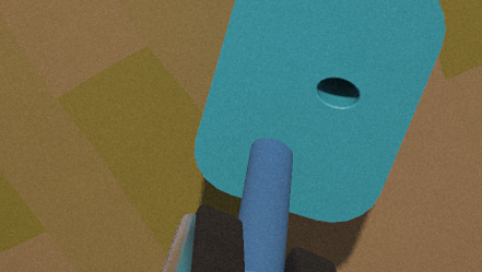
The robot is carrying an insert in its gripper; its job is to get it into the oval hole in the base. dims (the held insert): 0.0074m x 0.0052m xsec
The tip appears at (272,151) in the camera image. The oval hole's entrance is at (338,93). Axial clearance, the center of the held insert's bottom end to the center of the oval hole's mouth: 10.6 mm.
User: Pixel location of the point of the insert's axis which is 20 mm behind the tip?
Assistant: (263,215)

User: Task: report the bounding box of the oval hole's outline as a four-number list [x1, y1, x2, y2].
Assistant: [316, 78, 359, 107]

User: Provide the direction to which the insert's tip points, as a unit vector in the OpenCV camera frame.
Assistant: [0.11, -0.36, 0.93]

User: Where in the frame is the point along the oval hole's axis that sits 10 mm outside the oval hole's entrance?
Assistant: (337,119)

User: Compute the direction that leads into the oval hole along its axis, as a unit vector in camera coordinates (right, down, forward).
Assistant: [0.12, -0.41, 0.90]

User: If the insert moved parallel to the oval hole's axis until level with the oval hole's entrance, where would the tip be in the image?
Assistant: (276,122)

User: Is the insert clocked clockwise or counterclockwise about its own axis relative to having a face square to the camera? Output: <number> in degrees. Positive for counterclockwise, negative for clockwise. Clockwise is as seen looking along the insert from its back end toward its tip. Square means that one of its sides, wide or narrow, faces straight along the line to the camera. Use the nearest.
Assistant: -14

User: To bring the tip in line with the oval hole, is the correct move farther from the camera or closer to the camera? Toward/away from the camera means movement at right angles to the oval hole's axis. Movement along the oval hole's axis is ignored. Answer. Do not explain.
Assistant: closer

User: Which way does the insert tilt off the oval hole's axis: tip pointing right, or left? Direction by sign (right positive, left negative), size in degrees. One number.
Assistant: -1

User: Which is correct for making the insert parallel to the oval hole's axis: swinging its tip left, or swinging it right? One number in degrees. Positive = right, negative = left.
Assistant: +1

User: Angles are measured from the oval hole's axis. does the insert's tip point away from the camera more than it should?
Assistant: yes

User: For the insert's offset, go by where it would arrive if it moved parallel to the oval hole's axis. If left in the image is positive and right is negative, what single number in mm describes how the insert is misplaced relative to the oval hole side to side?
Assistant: +10.4 mm
